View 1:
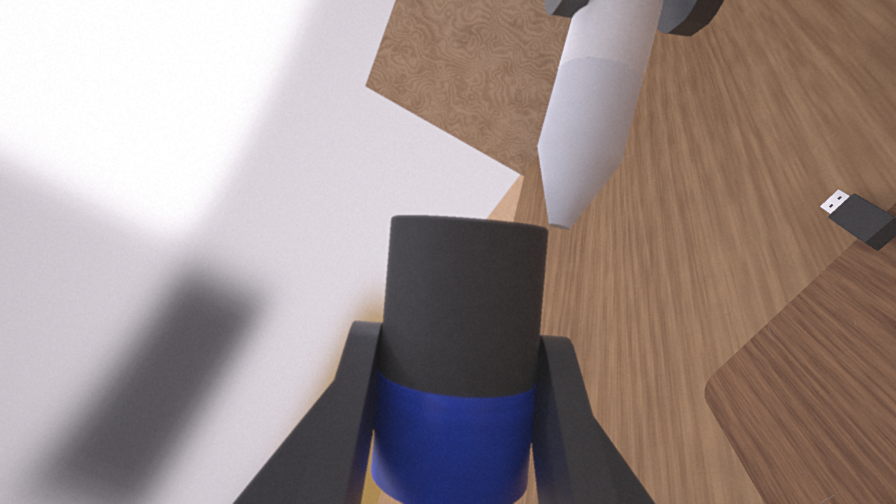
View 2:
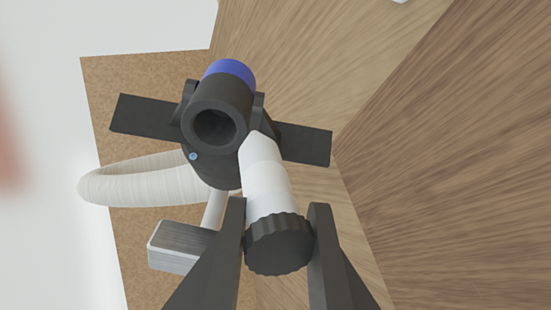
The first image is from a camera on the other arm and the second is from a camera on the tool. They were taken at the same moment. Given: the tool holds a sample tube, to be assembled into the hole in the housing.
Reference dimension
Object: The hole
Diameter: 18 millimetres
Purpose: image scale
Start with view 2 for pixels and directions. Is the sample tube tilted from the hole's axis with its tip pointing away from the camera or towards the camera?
Away
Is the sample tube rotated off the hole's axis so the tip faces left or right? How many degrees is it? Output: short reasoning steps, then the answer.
Tip at (254, 134)
50 mm back along its center line: (276, 231)
If it were straight, that would be at (238, 237)
The difference has a component of 34.1 px right
At about 3.66 px/mm, that's 34.1 / 3.66 = 9.3 mm
Its back end leans asin(9.3 / 50) = 11° that way, so its tip points left
Answer: 11° left
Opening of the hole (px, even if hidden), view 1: (469, 222)
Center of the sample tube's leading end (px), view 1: (559, 226)
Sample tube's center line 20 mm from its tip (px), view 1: (587, 121)
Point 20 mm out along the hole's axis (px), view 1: (478, 108)
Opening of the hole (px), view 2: (214, 129)
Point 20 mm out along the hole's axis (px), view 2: (203, 160)
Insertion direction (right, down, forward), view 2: [0.03, -0.62, 0.79]
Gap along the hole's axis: 0.7 mm
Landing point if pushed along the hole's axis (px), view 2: (254, 133)
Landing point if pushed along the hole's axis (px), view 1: (559, 230)
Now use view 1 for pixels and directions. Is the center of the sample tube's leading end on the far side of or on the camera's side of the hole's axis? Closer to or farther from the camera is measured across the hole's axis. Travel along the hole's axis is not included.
Far side
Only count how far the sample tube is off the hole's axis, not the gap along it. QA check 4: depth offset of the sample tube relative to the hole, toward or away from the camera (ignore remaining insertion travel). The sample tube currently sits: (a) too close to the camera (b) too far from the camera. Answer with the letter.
b
